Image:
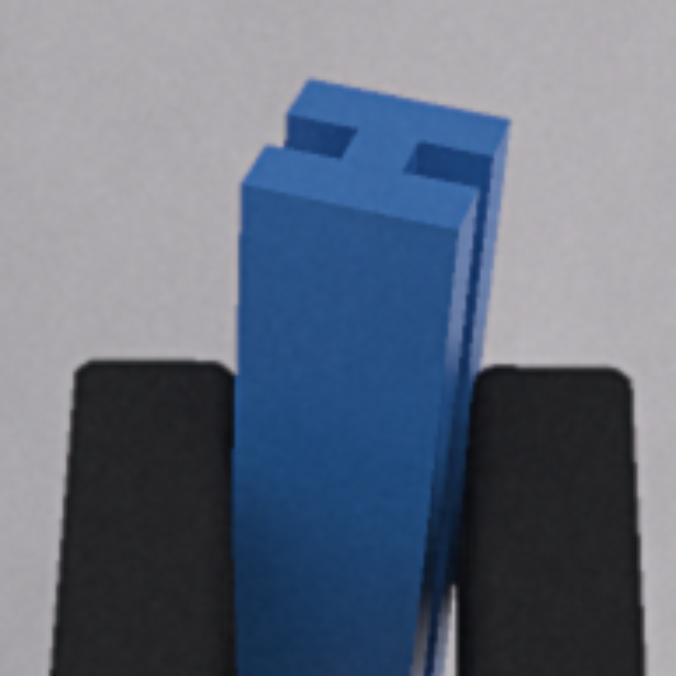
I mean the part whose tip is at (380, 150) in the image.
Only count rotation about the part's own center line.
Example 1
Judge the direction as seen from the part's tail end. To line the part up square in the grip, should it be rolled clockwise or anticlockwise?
clockwise
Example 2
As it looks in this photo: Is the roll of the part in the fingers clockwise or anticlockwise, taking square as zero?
clockwise
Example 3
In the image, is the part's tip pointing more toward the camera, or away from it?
toward
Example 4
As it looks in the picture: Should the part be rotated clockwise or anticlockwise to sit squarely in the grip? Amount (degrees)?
anticlockwise, 16 degrees
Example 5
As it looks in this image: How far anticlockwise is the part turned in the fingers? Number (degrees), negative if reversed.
-16
